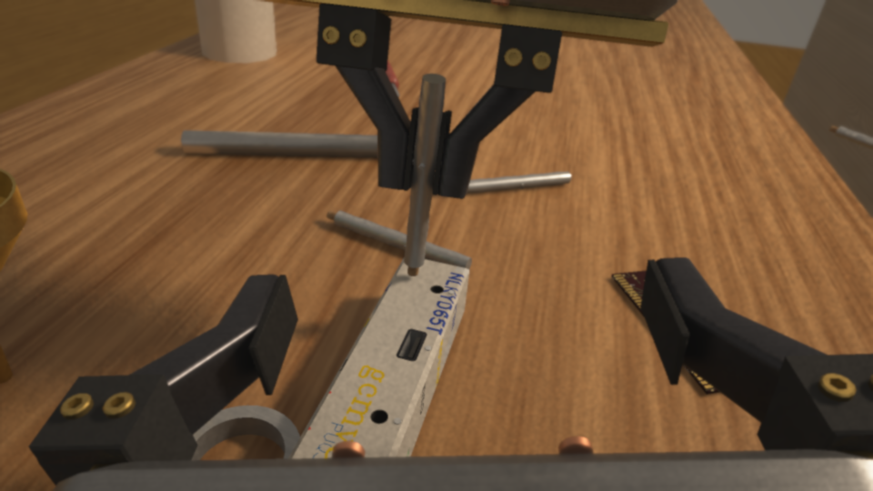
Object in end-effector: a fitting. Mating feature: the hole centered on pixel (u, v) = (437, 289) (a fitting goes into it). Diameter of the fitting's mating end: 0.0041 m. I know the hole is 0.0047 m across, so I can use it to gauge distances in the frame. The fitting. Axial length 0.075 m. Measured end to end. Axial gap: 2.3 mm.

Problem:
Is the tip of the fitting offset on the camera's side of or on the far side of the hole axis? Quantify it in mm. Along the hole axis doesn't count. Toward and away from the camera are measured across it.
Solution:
5.8 mm to the far side

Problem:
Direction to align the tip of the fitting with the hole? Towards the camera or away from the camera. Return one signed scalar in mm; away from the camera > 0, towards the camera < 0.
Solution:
-5.8

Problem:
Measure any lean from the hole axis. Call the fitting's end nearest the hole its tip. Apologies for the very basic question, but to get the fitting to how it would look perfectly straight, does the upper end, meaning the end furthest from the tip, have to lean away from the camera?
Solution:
Yes

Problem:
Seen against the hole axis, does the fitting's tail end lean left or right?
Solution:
Right

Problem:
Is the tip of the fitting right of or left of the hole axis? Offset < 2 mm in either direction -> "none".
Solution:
Left

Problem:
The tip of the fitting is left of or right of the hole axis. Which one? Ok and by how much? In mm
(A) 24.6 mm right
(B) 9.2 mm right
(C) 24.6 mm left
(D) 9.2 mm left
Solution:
D
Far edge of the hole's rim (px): (437, 285)
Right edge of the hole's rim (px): (443, 289)
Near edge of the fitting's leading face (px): (412, 276)
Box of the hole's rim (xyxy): [430, 285, 443, 293]
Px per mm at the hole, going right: 2.8
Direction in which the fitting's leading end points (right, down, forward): [-0.11, 0.77, 0.63]
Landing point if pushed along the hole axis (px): (412, 278)
